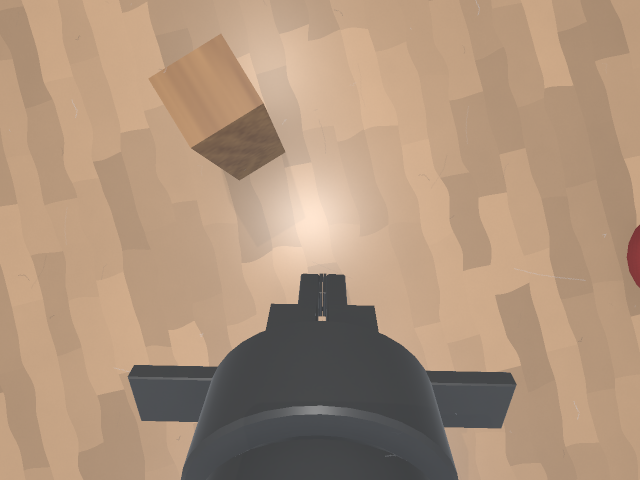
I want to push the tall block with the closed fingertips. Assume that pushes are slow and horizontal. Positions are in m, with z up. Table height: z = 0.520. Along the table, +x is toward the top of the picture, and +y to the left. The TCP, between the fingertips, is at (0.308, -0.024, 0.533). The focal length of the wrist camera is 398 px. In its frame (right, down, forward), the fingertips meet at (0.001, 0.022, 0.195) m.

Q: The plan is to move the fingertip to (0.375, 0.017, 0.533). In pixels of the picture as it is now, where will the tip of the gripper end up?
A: (239, 146)

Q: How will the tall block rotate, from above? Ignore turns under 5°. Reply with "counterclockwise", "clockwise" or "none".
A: clockwise
